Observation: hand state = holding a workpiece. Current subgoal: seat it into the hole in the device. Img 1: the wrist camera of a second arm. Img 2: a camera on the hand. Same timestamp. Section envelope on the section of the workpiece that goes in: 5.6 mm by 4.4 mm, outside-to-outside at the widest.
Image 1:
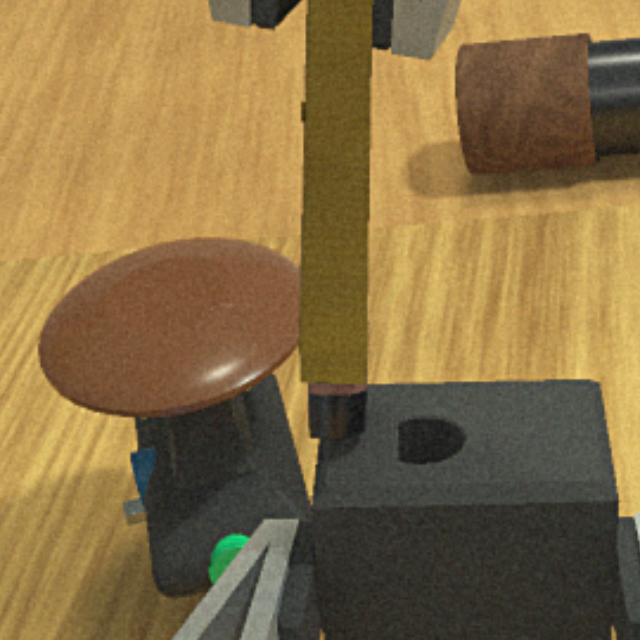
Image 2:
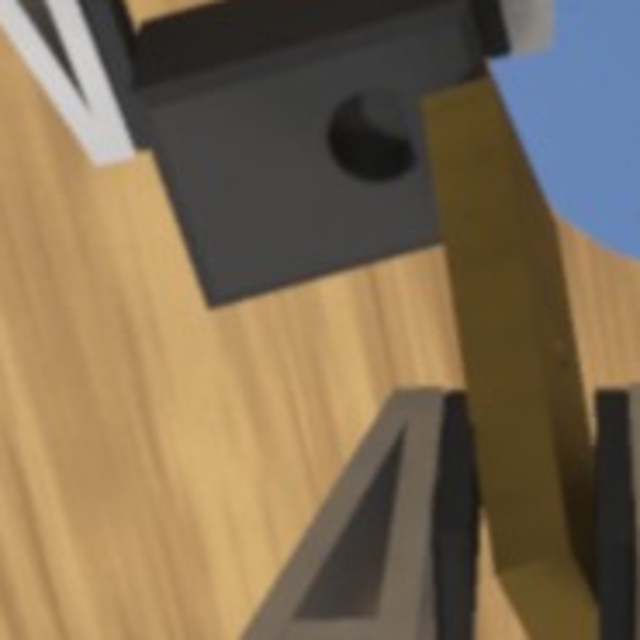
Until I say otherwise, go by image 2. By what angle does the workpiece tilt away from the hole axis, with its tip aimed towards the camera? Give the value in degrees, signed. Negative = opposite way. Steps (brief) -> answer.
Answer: If it were straight, the workpiece would be seen about 21° from end-on
It's seen about 39° from end-on
Its tail end leans 39 - 21 = 18° further from the camera, so its tip points nearer to the camera
So: 18

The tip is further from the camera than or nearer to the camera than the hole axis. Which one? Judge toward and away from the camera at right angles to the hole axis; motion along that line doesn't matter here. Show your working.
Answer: Image 2: tip at (482, 110), hole at (377, 136)
Image 1: tip at (329, 429), hole at (422, 438)
Let g be the gap along the axis, d the offset away from image 2's camera, and s the offset to the right in image 2
s ≈ 7.0 mm
In image 2 it looks -0.8 mm out along the axis: 0.35 g + 0.93 d - 0.06 s = -0.8
In image 1 it looks 1.0 mm out along the axis: 0.82 g + 0.56 d + 0.07 s = 1.0
Solving: g = 1.2 mm, d = -0.9 mm
So: Nearer

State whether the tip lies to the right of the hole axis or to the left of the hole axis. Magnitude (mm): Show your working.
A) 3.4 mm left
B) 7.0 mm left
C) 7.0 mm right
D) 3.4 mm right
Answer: Tip at (482, 110), hole at (377, 136)
Gap along the axis ≈ 1.2 mm
Pushed straight in, it lands at (481, 104)
Its miss has a component of 107.7 px to the right
Scale that way ≈ 15.38 px/mm
Offset = 107.7 / 15.38 = 7.0 mm
So: C
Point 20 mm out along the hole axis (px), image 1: (412, 200)
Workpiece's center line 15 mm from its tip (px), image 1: (333, 233)
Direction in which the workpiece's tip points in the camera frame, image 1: [-0.05, 0.96, 0.29]
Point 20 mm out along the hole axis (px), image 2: (394, 260)
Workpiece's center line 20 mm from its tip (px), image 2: (517, 324)
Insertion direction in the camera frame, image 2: [-0.14, -0.42, 0.90]
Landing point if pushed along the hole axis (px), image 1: (330, 442)
